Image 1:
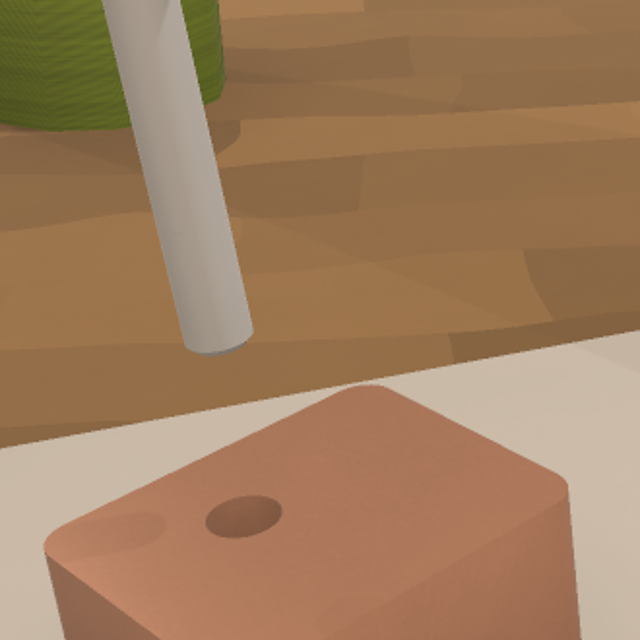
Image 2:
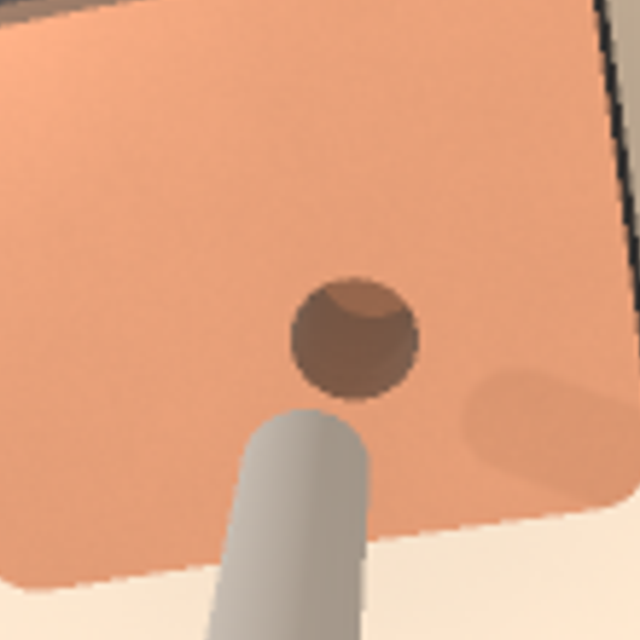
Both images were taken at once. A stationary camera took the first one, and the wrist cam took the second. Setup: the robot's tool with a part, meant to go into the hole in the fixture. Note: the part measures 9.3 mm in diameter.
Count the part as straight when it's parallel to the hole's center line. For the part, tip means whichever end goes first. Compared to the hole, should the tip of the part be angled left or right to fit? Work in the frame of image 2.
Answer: Right.
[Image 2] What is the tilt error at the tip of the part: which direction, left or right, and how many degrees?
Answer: Left, 2°
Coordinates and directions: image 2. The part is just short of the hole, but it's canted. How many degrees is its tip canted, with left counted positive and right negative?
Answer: +2°
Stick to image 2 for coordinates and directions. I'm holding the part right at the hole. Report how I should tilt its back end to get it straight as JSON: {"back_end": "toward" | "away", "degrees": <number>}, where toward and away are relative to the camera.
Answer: {"back_end": "toward", "degrees": 3}
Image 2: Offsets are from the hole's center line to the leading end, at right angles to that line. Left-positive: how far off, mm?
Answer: 1.3 mm
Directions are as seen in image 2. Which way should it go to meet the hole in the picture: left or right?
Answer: Right
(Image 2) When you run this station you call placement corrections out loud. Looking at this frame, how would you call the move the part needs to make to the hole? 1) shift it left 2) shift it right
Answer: 2
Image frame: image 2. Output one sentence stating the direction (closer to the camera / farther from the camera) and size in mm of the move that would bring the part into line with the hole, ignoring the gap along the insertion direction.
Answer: Move it 2.9 mm closer to the camera.
